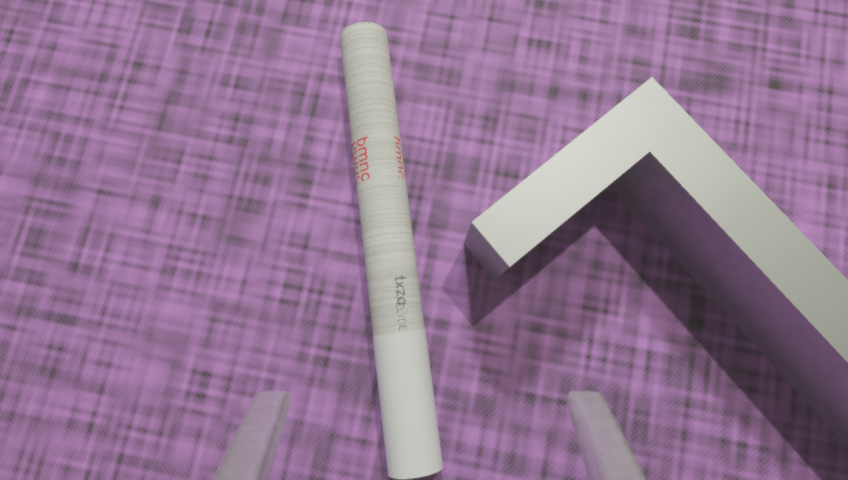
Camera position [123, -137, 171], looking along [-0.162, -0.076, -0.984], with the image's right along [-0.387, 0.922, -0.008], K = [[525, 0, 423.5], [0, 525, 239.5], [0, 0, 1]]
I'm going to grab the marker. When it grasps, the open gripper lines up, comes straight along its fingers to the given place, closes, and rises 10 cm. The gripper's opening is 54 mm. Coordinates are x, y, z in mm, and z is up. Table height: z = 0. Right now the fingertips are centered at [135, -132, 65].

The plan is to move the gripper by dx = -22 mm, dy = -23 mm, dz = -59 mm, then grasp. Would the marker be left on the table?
No.

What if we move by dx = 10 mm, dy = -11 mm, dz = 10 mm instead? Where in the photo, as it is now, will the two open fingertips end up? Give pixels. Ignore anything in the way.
[196, 436] and [504, 436]

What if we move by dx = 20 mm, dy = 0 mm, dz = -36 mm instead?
[292, 457] and [503, 458]
